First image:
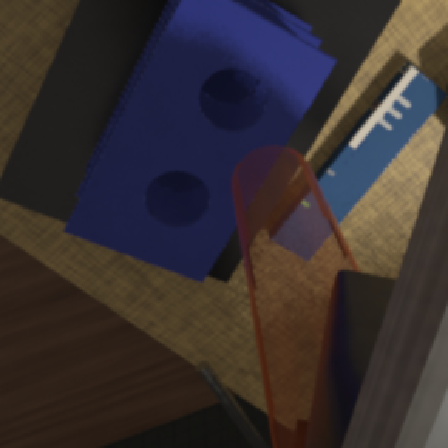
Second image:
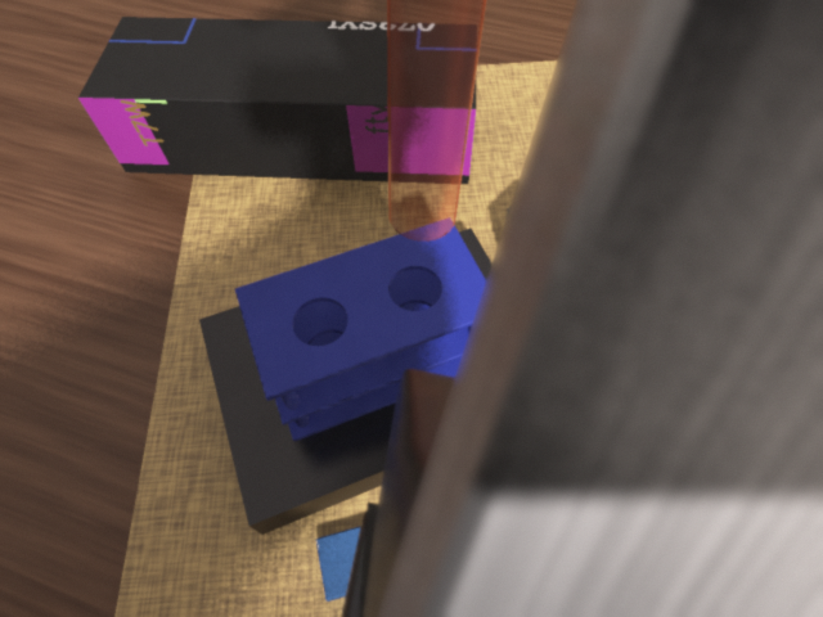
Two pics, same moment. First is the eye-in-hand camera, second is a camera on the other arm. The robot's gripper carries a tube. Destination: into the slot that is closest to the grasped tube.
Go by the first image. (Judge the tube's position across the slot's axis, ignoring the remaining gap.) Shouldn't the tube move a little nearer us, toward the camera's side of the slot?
Yes
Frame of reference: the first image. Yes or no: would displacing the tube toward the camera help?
Yes
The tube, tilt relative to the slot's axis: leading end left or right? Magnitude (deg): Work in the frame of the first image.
left, 1°
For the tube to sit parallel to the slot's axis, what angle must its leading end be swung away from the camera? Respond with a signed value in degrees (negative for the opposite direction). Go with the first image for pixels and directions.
-3
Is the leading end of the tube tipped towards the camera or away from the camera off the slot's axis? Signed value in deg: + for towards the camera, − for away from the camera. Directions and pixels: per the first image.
-3
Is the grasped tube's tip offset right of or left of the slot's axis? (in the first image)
right
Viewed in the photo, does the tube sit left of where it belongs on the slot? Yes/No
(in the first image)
No
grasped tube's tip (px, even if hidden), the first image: [272, 182]
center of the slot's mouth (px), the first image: [233, 100]
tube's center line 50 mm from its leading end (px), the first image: [312, 309]
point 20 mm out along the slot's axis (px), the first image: [237, 126]
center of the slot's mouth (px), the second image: [415, 287]
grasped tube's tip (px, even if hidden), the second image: [422, 217]
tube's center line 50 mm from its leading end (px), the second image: [433, 41]
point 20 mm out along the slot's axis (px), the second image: [414, 253]
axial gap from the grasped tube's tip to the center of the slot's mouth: 45 mm
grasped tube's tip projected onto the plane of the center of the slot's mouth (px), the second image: [422, 304]
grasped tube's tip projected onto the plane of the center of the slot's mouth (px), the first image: [254, 112]
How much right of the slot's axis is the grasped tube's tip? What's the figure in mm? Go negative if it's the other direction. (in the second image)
2
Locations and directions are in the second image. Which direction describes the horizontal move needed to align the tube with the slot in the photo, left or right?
Left
